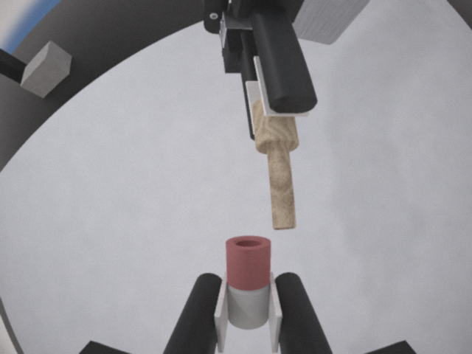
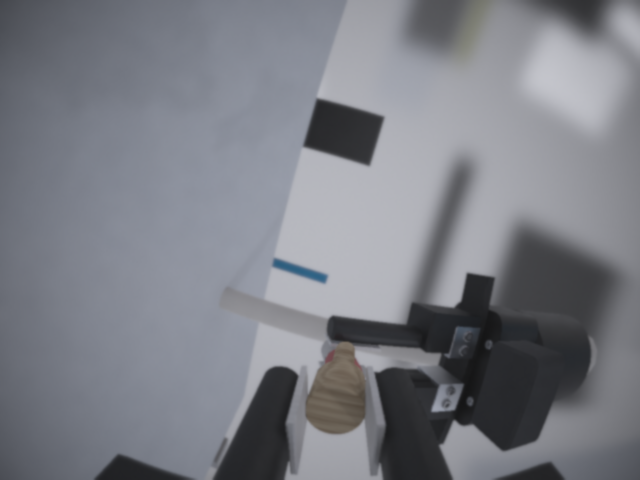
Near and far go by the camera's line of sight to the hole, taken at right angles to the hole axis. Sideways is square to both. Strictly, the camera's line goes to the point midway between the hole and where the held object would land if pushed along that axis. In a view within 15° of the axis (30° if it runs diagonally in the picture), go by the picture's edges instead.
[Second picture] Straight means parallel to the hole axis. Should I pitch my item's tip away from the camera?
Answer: No.

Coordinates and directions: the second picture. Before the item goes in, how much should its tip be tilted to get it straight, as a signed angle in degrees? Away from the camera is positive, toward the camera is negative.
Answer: -6°

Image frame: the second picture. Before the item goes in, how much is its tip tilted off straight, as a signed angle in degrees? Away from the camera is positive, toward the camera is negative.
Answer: +6°

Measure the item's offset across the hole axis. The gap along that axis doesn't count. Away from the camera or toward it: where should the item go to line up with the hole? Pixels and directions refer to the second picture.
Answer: Away from it

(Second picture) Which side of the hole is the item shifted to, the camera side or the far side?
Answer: The camera side, 11.9 mm.

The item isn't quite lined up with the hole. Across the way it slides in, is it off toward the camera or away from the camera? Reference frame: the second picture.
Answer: toward

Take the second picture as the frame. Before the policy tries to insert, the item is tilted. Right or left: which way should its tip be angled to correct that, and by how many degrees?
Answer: Left, 13 degrees

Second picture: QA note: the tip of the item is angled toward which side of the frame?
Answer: Right
